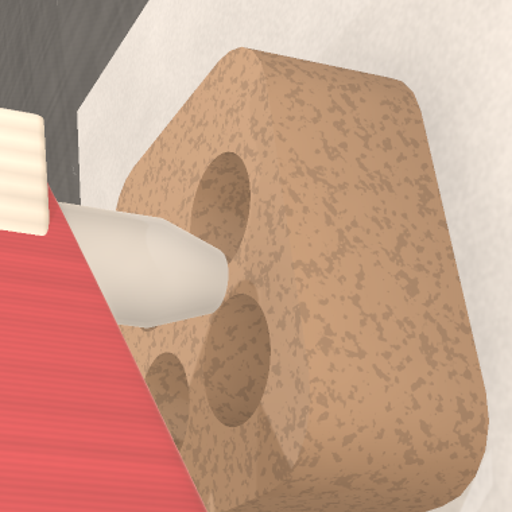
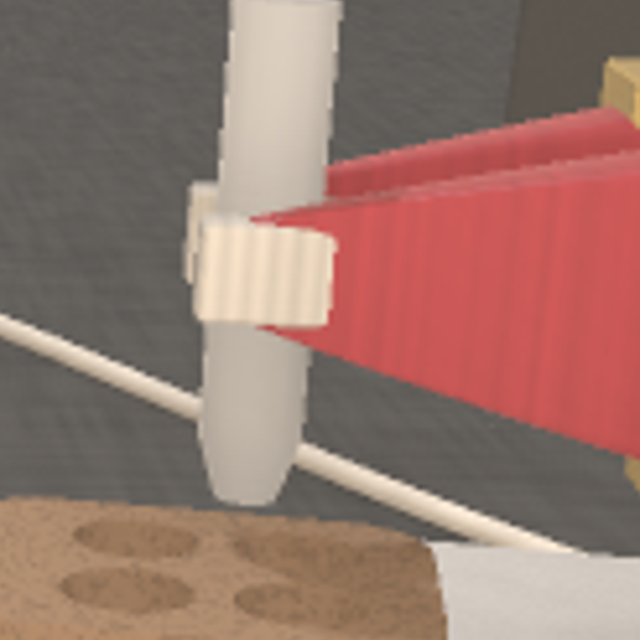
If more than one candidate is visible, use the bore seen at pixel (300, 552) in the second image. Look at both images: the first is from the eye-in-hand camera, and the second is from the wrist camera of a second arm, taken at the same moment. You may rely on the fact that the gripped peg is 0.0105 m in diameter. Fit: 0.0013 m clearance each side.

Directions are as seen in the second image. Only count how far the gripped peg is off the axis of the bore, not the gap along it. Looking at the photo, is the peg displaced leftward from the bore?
Yes

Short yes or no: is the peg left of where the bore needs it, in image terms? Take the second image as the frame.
Yes

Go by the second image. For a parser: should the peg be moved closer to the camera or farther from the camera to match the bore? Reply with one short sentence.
It should be moved closer to the camera.
